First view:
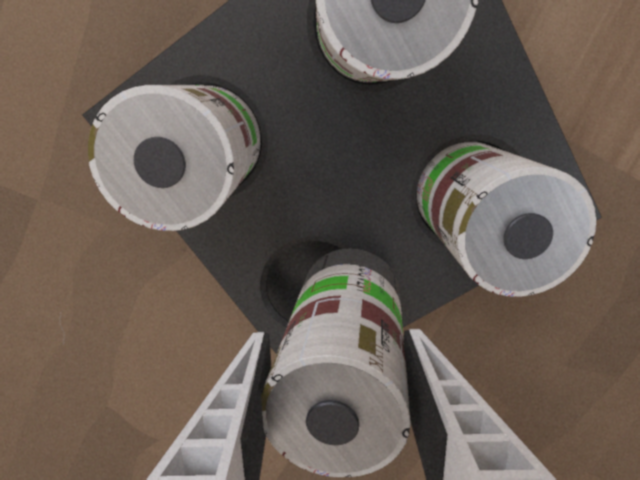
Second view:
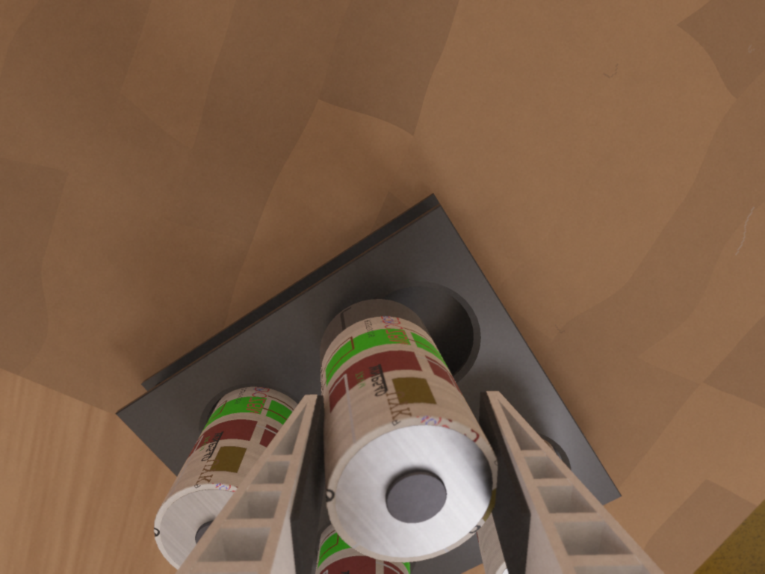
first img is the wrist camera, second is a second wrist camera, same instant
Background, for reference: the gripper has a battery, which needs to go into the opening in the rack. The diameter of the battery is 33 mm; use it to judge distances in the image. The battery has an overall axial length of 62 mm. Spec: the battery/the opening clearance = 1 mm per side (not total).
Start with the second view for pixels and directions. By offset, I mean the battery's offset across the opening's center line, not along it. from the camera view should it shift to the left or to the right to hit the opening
to the right
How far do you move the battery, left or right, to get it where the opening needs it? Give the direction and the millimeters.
12.9 mm right
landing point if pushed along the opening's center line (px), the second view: (375, 343)
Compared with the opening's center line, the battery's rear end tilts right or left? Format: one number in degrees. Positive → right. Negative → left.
8
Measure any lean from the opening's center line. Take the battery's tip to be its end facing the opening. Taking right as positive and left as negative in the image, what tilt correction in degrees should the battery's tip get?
8°
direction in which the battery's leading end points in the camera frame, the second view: [-0.13, -0.32, 0.94]
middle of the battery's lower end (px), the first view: (351, 292)
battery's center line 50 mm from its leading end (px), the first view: (337, 387)
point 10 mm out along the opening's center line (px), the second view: (419, 356)
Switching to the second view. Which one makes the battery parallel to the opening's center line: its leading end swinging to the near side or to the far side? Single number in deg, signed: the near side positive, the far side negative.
0
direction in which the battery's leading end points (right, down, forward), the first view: [0.13, -0.34, 0.93]
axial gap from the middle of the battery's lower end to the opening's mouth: 5.0 mm
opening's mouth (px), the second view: (417, 341)
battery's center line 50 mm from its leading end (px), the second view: (405, 456)
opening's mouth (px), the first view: (314, 287)
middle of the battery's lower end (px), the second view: (375, 350)
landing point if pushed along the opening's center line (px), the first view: (350, 286)
